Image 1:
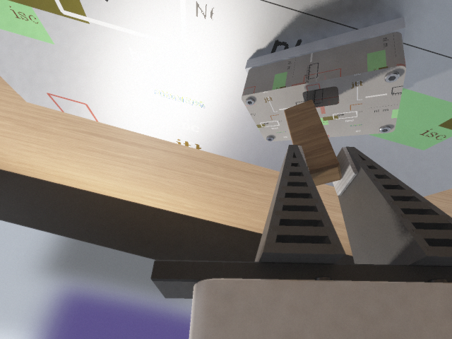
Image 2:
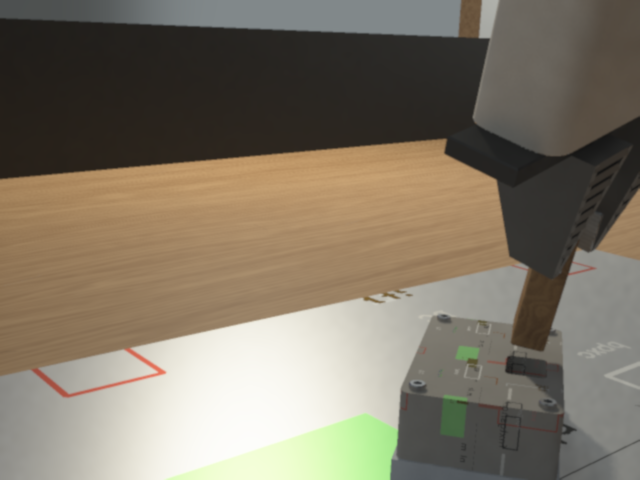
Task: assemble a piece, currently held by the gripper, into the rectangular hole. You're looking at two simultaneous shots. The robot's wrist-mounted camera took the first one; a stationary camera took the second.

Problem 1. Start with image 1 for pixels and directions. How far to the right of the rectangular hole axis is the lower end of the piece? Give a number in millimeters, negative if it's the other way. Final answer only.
-11
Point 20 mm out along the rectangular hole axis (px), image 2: (531, 316)
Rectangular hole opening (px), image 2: (526, 366)
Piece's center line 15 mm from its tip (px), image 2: (537, 306)
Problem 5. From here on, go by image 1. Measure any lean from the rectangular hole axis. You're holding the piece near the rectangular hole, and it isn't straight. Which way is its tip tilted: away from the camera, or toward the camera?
away
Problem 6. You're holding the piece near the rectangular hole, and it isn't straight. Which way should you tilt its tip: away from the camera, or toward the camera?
toward
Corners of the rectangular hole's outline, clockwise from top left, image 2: (507, 355), (547, 360), (546, 379), (504, 373)
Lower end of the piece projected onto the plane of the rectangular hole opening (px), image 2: (525, 355)
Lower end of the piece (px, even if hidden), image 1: (299, 111)
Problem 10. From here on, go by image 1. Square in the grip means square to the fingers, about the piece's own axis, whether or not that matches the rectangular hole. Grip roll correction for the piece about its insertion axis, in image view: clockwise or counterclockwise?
clockwise
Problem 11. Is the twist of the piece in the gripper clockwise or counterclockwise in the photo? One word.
counterclockwise
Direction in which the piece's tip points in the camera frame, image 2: [-0.10, 0.83, 0.55]
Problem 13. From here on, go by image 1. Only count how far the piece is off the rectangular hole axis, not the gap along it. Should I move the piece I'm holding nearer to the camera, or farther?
I should move it nearer.
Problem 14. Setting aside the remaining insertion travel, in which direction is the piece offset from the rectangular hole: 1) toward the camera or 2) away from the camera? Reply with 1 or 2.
2
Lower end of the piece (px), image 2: (527, 336)
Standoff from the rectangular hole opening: 8 mm
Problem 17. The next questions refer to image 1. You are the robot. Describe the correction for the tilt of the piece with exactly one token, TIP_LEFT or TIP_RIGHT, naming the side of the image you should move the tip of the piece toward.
TIP_RIGHT
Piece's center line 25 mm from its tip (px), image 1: (308, 138)
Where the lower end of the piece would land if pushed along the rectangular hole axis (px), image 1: (300, 101)
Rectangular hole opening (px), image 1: (320, 98)
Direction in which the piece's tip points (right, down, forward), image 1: [0.01, -0.76, 0.65]
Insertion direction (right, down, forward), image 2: [-0.04, 0.97, 0.24]
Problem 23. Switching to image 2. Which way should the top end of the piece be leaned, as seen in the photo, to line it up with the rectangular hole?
Left
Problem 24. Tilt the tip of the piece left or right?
Right
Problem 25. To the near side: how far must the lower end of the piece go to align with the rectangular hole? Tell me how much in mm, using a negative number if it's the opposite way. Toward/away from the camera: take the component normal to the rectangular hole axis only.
12
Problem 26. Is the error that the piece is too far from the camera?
Yes
